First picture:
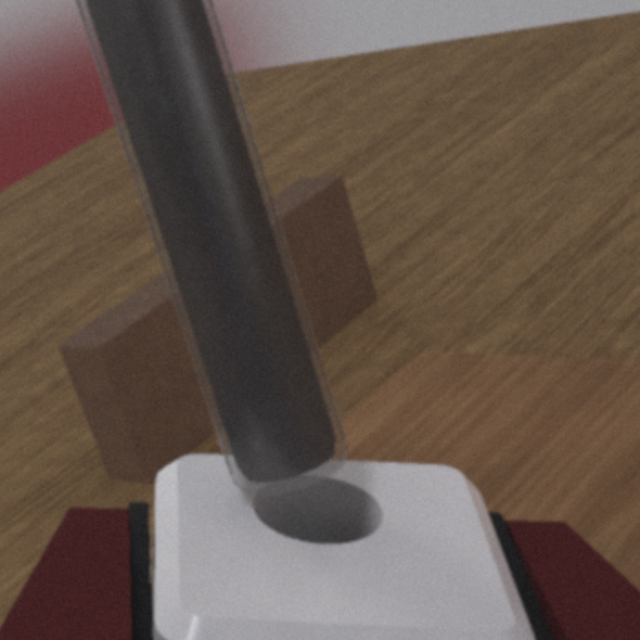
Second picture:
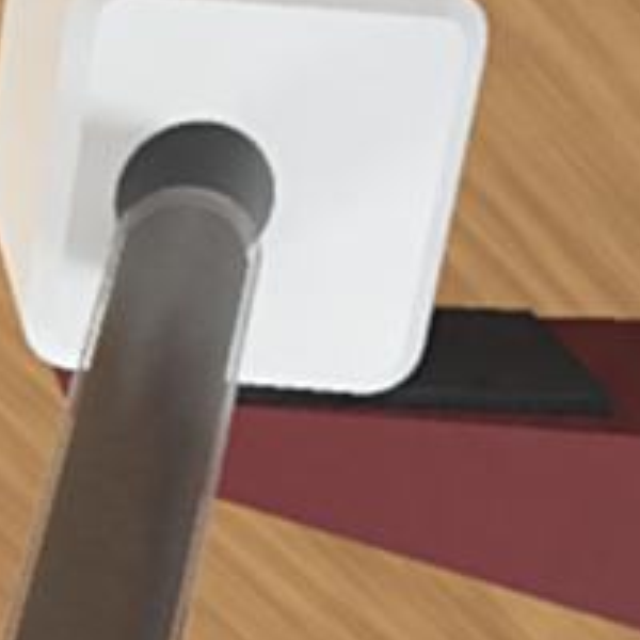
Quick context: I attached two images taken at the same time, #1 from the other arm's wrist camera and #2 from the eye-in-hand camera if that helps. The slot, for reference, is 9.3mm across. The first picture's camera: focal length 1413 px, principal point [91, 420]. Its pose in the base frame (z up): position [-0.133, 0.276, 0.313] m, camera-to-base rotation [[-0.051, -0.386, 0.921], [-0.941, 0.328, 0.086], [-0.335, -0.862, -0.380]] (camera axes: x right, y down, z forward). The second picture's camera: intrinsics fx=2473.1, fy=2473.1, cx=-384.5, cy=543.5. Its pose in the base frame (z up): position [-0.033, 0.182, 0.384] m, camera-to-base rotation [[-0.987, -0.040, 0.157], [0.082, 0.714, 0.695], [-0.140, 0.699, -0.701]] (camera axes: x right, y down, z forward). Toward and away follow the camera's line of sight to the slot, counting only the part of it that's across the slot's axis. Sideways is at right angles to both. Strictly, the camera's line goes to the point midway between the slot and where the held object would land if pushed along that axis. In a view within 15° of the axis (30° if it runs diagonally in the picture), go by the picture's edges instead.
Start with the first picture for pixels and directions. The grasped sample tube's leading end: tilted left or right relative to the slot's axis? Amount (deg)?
right, 22 degrees
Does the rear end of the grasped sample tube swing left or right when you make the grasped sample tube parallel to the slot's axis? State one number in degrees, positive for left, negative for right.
-22
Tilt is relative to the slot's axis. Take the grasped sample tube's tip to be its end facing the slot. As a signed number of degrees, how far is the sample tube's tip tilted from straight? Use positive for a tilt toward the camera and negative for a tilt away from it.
+11°
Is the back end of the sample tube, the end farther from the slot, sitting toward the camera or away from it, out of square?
Away from it
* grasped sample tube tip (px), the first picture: [292, 473]
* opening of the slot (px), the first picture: [317, 508]
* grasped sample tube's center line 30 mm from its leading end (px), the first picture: [163, 61]
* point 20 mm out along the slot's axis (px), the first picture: [349, 247]
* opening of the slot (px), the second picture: [194, 198]
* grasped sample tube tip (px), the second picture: [188, 242]
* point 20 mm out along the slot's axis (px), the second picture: [255, 305]
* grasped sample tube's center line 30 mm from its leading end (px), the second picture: [102, 597]
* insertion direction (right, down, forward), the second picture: [0.06, -0.40, 0.91]
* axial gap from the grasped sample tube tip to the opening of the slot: 2.6 mm
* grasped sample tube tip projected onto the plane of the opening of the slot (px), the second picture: [182, 230]
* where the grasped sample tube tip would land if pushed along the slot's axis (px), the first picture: [289, 504]
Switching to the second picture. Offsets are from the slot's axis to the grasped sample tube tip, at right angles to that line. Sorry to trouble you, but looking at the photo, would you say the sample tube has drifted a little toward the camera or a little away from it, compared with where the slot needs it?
away
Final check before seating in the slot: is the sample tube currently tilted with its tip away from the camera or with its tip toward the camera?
It is tilted with its tip 10° toward the camera.
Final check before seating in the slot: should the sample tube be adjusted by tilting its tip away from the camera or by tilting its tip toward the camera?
It should be adjusted by tilting its tip 10° away from the camera.
